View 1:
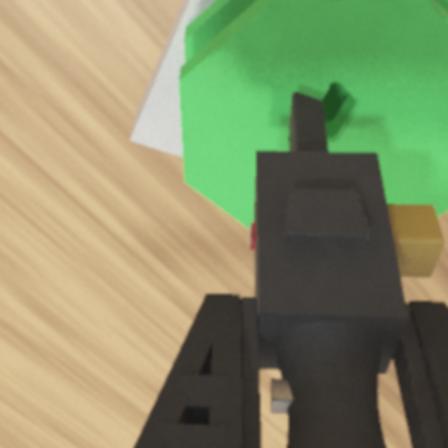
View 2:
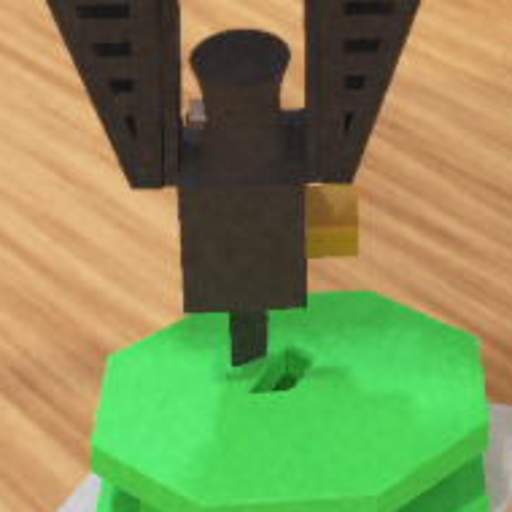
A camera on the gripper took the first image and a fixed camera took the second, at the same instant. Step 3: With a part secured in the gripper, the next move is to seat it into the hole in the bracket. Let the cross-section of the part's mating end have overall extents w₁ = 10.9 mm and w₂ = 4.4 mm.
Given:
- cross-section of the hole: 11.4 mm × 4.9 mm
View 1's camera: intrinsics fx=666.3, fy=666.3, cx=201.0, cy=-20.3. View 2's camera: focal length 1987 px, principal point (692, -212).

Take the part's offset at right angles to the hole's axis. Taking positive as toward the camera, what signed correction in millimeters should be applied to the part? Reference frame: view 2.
+3 mm
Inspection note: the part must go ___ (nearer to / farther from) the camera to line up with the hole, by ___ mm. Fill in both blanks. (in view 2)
Nearer to, 3 mm
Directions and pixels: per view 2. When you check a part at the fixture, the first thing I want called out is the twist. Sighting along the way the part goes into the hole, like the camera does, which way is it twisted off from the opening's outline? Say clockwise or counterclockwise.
counterclockwise
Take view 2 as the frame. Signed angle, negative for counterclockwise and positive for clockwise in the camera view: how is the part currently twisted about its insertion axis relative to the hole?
-22°
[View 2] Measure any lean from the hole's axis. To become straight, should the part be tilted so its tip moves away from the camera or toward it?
It should be tilted so its tip moves toward the camera.
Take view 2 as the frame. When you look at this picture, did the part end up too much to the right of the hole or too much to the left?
left
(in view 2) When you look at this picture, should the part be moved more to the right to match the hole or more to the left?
right
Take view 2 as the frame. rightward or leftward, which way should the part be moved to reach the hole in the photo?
rightward
